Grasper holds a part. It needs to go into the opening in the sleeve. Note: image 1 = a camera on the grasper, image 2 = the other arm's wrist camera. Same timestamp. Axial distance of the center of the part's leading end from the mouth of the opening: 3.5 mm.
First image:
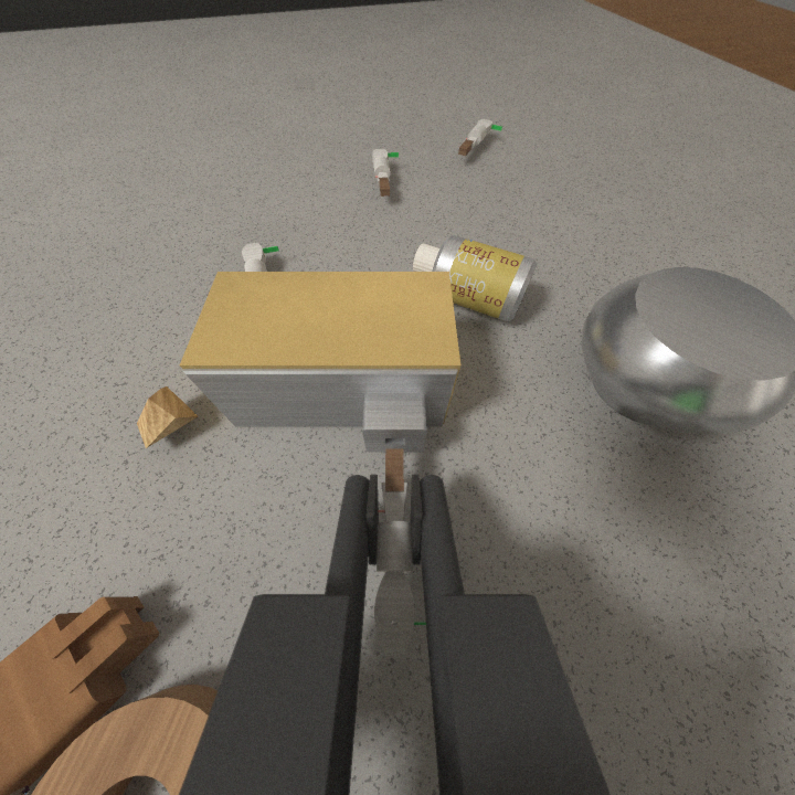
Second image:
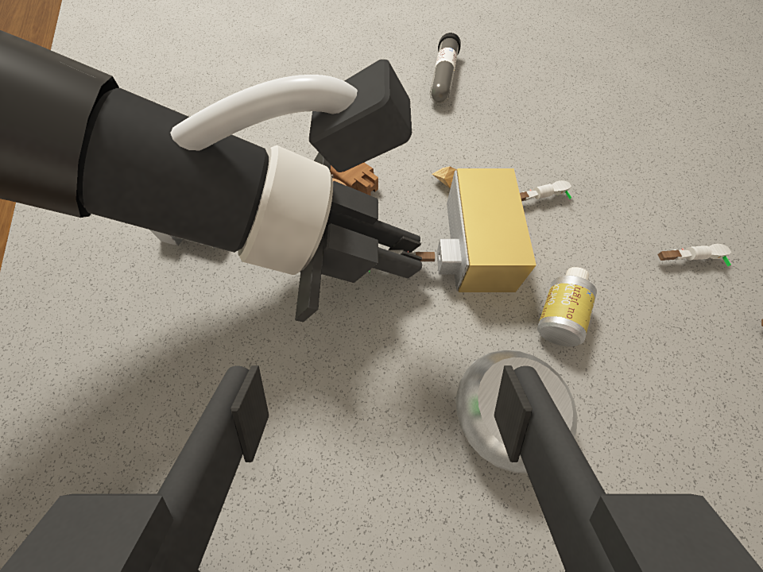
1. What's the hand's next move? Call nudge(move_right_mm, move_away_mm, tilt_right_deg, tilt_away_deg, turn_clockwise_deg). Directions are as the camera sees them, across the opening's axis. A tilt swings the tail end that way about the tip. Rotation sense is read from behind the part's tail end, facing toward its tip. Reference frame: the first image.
nudge(0.0, 0.0, 0, 0, 0)
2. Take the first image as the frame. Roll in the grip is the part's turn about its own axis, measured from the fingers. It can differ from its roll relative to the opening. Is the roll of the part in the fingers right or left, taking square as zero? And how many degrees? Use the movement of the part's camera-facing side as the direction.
Can't tell exactly from this view: probably between 20 deg left and 10 deg right. I'd look again from closer, or from another side.
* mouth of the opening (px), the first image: (394, 441)
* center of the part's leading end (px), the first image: (394, 451)
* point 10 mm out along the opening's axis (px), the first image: (394, 469)
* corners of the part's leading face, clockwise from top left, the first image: (385, 448), (403, 448), (403, 453), (386, 453)
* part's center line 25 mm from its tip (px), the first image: (394, 528)
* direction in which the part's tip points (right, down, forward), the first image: [0.00, -0.86, 0.51]
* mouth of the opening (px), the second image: (439, 256)
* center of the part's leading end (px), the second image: (434, 256)
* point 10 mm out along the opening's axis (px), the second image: (426, 256)
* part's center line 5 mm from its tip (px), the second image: (428, 256)
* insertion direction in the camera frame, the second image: [1.00, 0.00, 0.00]
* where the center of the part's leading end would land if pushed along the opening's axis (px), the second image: (439, 256)
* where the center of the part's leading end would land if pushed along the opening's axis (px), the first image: (394, 441)
